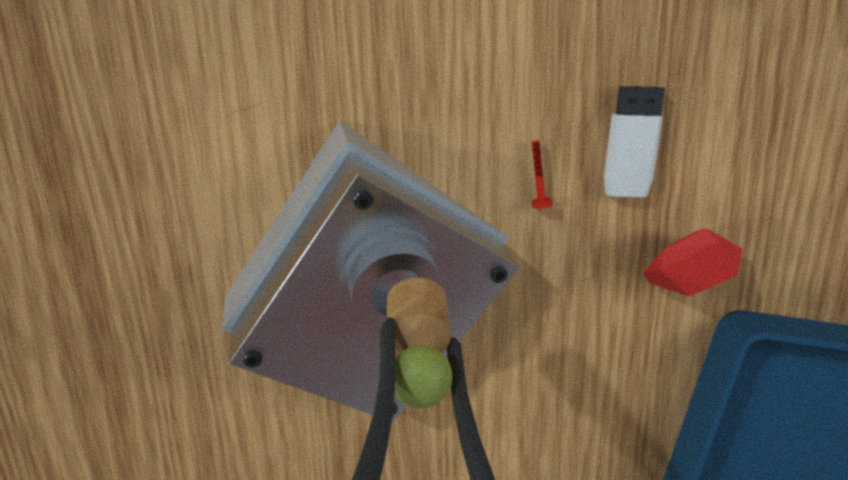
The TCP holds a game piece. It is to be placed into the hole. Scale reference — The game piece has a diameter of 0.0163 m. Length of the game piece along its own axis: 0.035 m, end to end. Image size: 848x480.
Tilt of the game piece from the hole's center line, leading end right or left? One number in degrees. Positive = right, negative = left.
12
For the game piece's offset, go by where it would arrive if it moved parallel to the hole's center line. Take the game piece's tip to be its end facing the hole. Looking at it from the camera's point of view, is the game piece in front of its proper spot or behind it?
front
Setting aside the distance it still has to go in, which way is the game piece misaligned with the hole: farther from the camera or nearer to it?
Nearer
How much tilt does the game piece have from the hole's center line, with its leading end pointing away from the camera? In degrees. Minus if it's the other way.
-4
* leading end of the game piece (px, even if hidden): (416, 299)
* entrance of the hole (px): (398, 293)
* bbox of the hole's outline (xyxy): [370, 269, 425, 316]
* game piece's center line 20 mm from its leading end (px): (419, 353)
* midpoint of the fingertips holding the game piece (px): (420, 331)
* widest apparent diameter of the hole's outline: 56 px
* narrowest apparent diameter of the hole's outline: 45 px
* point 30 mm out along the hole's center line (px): (420, 359)
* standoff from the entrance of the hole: 12 mm
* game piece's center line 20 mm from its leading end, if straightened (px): (434, 345)
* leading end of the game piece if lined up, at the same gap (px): (406, 317)
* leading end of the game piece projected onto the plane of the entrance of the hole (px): (407, 276)
